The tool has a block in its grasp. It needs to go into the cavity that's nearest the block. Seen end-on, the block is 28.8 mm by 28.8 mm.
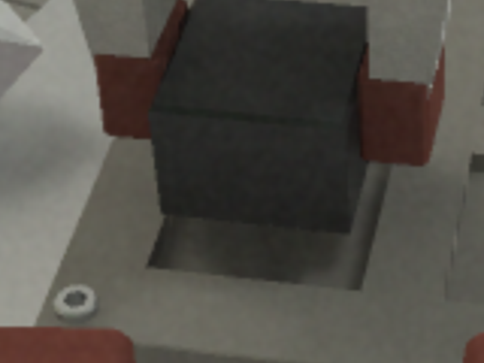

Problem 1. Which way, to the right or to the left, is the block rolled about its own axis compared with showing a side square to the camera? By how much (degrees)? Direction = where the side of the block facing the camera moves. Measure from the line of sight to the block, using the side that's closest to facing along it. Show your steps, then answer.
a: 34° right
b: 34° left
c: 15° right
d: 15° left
Across its lower end, its midline runs from [190, 155] to [361, 173]
Square to the camera, that would run from [187, 170] to [362, 158]
So it's rolled about 15° to the left
Final answer: d
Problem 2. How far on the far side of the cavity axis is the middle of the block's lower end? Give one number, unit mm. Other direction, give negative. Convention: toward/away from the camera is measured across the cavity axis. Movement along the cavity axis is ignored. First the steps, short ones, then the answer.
Lower end at [275, 164], cavity at [275, 204]
Gap along the axis ≈ 6.5 mm
Pushed straight in, it lands at [277, 195]
Its miss has a component of 8.8 px further from the camera
Scale that way ≈ 4.33 px/mm
Offset = 8.8 / 4.33 = 2.0 mm
Final answer: 2.0
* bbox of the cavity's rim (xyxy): [145, 126, 397, 291]
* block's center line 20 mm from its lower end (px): [268, 63]
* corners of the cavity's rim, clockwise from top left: [198, 126], [397, 146], [360, 291], [145, 267]
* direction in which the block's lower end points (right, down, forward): [0.03, 0.74, 0.67]
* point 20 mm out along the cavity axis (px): [267, 106]
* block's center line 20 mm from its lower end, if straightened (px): [267, 63]
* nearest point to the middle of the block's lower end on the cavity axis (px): [272, 173]
